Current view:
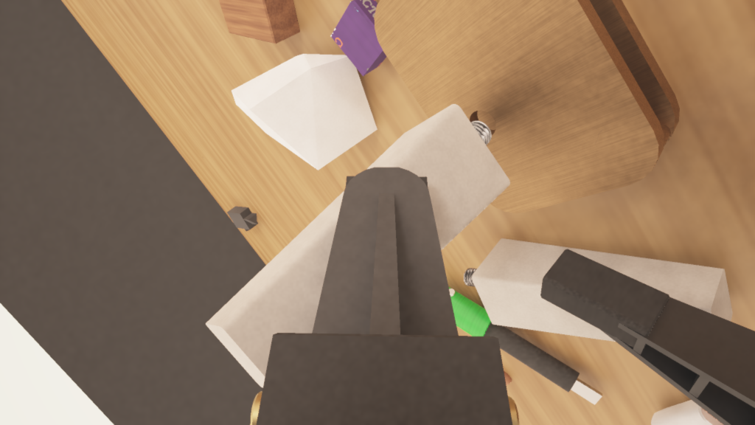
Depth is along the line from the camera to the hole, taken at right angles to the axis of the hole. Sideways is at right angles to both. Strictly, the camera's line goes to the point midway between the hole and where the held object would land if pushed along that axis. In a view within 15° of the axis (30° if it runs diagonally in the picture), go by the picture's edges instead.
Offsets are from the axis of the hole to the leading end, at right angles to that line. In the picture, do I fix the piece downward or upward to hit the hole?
Fix it upward in the picture.

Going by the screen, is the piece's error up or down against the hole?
The error is down on the screen.

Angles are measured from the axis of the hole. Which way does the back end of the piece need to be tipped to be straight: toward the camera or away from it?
The back end needs to be tipped toward the camera.

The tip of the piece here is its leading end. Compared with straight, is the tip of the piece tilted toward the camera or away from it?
The tip is tilted 3.0° toward the camera.

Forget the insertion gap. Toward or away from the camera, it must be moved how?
Away from the camera
